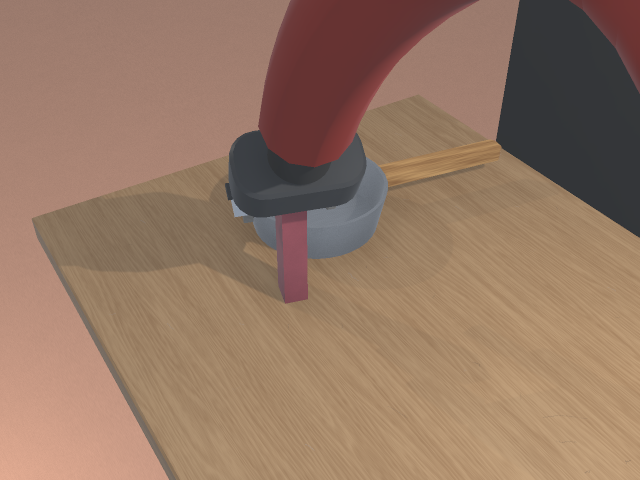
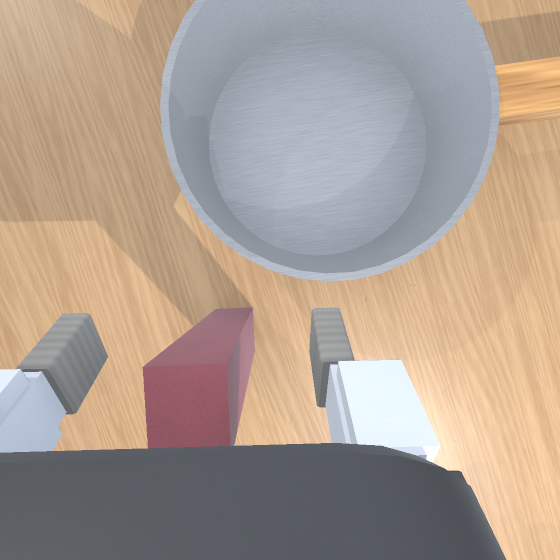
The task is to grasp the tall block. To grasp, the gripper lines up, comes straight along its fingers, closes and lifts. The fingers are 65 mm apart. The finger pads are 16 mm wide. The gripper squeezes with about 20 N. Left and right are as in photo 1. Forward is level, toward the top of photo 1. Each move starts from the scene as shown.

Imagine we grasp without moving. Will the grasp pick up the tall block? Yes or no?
Yes

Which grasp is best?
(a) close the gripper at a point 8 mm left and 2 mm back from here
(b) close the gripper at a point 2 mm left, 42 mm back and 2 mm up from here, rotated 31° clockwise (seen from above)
(a)

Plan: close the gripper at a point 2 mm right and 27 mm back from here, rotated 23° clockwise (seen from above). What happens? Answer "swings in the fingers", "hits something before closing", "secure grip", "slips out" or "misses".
secure grip

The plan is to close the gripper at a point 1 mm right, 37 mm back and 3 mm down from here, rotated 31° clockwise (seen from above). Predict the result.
It slips out as the fingers close.

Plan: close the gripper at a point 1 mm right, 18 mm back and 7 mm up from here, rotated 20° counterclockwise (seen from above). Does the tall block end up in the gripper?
Yes

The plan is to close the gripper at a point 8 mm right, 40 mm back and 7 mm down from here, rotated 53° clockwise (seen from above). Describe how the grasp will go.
A finger catches its edge, and pushes it aside.

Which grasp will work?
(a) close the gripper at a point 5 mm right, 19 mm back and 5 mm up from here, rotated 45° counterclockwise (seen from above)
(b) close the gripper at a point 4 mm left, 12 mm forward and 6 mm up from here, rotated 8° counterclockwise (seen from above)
(a)

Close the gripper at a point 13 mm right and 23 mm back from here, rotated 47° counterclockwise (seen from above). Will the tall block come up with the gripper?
No.
